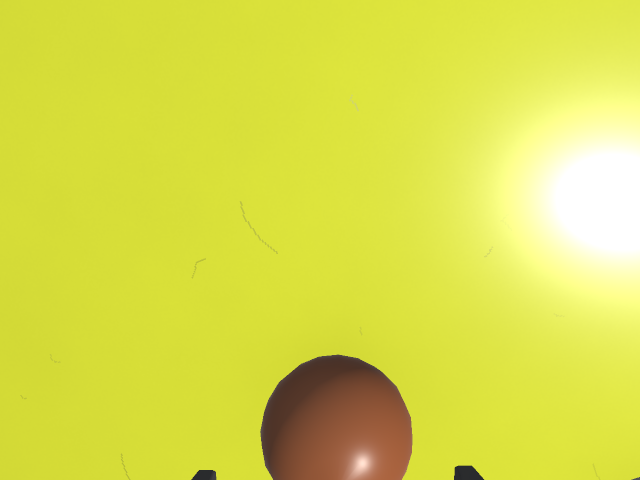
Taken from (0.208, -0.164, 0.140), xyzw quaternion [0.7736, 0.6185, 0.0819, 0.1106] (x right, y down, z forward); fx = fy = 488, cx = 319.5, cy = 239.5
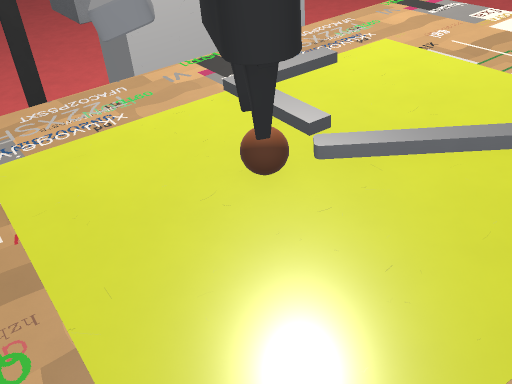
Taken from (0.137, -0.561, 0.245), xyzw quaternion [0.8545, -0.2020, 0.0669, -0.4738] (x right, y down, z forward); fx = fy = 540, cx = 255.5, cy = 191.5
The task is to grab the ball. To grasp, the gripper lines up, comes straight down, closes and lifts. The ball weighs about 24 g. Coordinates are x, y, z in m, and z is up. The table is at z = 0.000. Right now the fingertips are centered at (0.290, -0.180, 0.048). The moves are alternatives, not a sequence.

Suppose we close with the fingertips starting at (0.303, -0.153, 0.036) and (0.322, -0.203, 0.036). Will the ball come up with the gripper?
No.

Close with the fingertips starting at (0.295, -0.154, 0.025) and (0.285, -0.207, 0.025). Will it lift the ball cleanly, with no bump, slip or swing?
Yes.

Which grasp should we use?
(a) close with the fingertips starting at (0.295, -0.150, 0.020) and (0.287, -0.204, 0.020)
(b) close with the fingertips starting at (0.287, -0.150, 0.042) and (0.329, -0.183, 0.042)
(a)

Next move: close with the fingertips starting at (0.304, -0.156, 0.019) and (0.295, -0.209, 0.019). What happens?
It's held firmly, and lifts cleanly.
